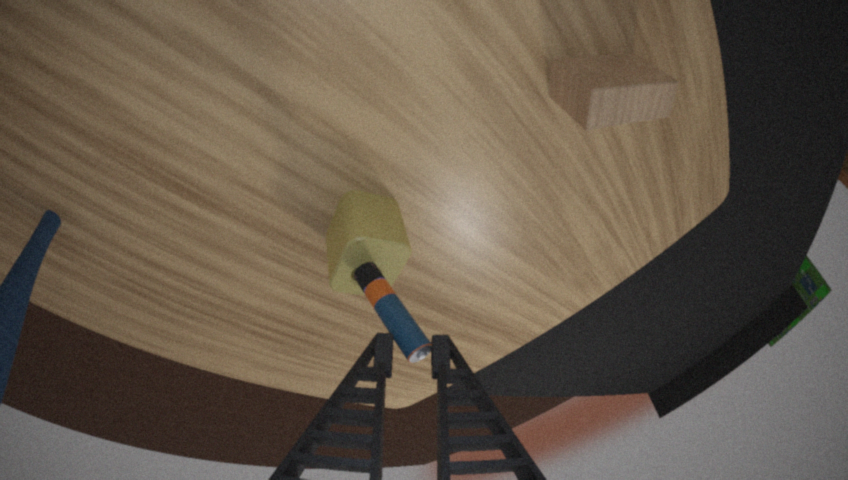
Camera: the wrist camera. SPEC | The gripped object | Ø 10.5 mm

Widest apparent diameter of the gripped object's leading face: 24 px
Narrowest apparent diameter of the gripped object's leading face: 15 px
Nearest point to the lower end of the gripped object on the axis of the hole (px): (366, 280)
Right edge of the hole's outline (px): (380, 273)
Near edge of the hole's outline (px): (364, 266)
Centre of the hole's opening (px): (365, 276)
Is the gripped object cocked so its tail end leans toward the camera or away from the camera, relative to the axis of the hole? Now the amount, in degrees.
Toward, 1°
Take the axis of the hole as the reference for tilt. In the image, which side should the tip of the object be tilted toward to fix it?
Right
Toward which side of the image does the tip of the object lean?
Left
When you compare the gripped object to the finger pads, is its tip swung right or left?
Left
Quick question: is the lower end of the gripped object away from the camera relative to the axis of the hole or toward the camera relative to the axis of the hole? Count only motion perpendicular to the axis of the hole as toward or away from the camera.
Toward
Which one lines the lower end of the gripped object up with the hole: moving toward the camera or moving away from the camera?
Away
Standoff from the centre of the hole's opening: 2.7 mm
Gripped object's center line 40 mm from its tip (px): (415, 345)
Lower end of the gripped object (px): (364, 270)
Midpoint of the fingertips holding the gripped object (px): (412, 338)
